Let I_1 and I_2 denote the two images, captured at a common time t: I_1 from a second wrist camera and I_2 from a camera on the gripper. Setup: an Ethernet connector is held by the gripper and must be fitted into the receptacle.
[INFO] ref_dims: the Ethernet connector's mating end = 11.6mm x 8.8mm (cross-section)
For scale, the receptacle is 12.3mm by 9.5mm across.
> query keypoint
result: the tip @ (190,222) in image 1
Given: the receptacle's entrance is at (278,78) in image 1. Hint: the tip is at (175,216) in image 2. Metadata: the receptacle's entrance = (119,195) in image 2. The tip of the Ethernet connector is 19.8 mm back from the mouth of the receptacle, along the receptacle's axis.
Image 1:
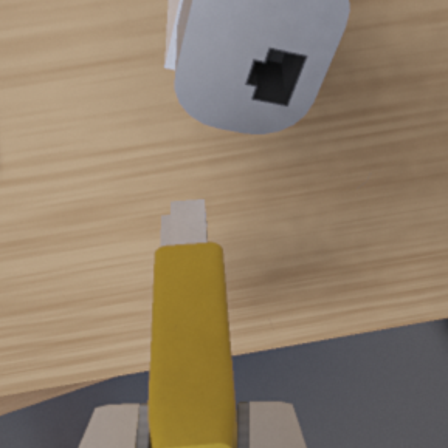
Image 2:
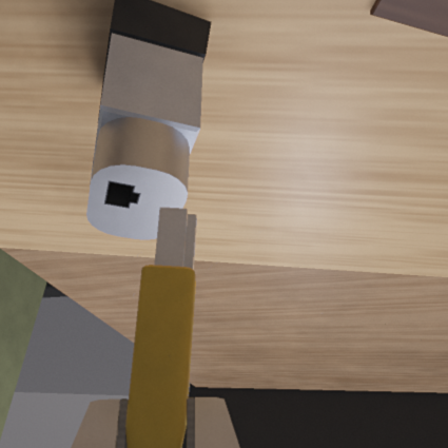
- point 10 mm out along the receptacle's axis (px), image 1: (282,109)
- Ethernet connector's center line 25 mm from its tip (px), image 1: (192,311)
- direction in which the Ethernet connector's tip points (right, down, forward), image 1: [-0.10, -0.62, 0.78]
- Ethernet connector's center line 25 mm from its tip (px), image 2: (166,314)
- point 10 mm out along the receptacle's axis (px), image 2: (115,223)
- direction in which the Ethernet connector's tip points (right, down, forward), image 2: [0.06, -0.96, 0.27]
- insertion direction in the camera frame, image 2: [0.02, -0.90, 0.43]
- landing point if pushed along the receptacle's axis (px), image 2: (178,153)
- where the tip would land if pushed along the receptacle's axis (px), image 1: (190,156)
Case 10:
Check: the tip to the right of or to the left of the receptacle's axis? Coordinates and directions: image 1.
left
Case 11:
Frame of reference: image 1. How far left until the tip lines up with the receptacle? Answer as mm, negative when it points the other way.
-19
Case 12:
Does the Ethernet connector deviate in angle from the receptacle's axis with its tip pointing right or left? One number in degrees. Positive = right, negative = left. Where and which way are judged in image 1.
-2
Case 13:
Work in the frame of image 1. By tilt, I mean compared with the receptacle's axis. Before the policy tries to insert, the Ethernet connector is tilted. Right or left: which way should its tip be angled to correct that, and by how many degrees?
Right, 2 degrees
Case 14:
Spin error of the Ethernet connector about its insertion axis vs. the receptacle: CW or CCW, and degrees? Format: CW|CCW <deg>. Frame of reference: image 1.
CCW 16
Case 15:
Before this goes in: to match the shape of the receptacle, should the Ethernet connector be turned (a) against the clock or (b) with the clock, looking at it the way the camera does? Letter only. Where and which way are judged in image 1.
b
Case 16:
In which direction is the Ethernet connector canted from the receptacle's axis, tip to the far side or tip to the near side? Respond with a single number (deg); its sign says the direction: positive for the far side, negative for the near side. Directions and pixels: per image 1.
9
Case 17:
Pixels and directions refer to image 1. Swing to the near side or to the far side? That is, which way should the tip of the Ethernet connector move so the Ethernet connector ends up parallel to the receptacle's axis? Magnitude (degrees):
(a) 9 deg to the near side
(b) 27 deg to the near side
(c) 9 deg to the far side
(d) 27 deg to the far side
a
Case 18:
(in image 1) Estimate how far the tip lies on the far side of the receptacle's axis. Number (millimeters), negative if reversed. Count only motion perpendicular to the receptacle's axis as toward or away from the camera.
20
